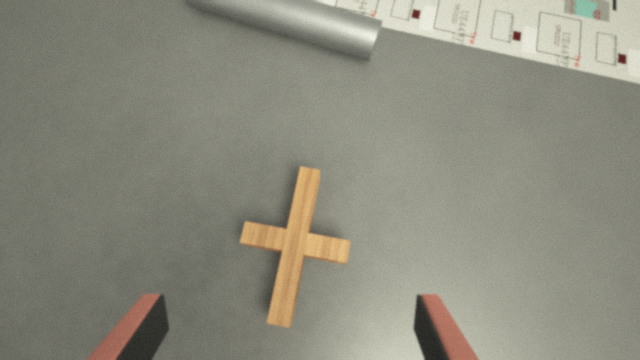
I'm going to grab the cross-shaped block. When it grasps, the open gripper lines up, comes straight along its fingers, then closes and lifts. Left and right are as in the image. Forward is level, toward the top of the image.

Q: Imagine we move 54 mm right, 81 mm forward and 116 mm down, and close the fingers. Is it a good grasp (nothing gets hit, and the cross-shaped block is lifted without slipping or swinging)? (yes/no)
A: no

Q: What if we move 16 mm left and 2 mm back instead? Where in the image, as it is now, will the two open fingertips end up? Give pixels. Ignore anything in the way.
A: [123, 317] and [372, 317]

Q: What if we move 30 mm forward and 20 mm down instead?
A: [193, 238] and [398, 238]

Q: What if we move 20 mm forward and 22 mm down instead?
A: [192, 261] and [398, 261]
